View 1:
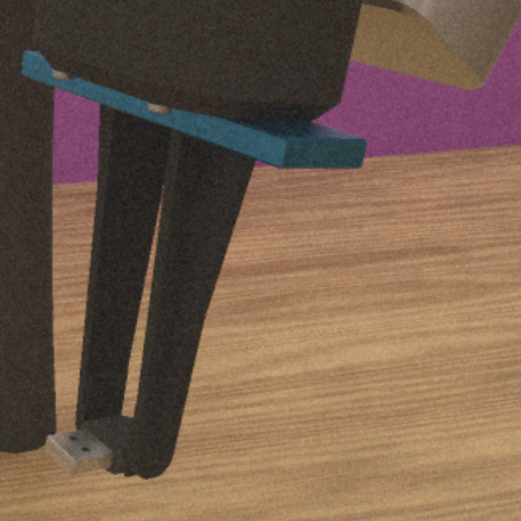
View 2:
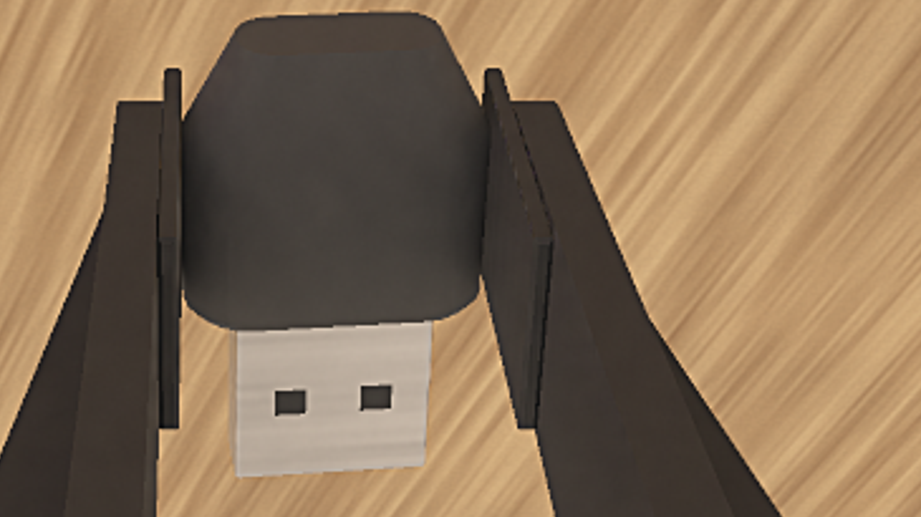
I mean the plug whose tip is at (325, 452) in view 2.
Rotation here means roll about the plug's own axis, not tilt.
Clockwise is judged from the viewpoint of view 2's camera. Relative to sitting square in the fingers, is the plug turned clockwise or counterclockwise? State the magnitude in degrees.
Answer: Counterclockwise, 6°
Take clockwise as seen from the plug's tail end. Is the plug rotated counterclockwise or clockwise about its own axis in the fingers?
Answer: Counterclockwise
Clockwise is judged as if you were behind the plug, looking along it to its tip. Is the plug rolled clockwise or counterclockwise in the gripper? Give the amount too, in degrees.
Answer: Counterclockwise, 6°
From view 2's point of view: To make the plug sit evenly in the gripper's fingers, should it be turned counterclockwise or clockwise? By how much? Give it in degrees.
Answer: Clockwise, 6°
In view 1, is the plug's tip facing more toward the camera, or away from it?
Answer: Toward
